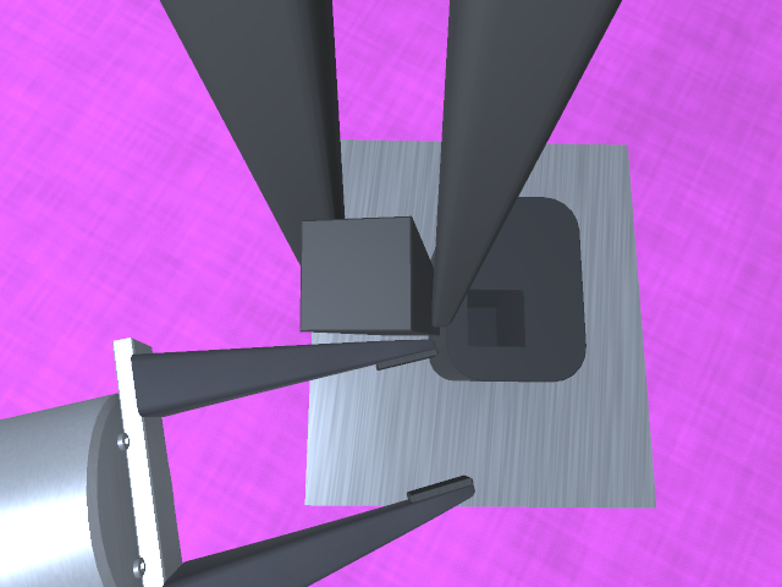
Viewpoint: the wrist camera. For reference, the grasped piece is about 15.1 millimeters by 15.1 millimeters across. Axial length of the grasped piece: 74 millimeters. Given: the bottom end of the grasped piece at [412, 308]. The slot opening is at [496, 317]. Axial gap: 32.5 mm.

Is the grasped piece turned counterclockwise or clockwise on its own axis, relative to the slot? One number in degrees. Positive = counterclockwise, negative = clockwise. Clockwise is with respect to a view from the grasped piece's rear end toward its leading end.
0
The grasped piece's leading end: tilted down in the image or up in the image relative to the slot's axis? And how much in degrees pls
up, 5°
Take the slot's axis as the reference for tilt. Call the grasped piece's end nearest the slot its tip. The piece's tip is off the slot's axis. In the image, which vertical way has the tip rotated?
Up
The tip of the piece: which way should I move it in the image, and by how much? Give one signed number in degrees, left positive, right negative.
9°
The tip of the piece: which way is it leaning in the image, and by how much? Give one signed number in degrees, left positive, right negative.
-9°
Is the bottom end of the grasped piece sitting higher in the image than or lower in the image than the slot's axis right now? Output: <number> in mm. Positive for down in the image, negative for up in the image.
1.6
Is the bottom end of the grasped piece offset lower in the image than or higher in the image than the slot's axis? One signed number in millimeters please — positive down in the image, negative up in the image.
1.6
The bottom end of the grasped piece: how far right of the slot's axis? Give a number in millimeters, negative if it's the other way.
-31.1
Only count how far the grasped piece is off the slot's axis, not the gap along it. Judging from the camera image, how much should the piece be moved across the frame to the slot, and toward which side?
31.1 mm toward the right
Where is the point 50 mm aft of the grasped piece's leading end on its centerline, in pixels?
[384, 291]
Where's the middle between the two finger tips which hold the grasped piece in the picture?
[391, 321]
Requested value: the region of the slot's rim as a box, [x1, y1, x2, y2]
[467, 289, 525, 347]
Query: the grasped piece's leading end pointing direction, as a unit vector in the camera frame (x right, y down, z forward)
[0.15, 0.09, 0.98]
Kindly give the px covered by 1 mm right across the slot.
2.9
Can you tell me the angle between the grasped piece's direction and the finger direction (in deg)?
48°
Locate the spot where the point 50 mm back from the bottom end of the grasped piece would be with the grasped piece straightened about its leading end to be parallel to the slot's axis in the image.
[429, 268]
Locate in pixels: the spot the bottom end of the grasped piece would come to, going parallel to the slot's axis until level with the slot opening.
[407, 322]
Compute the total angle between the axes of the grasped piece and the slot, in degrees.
11°
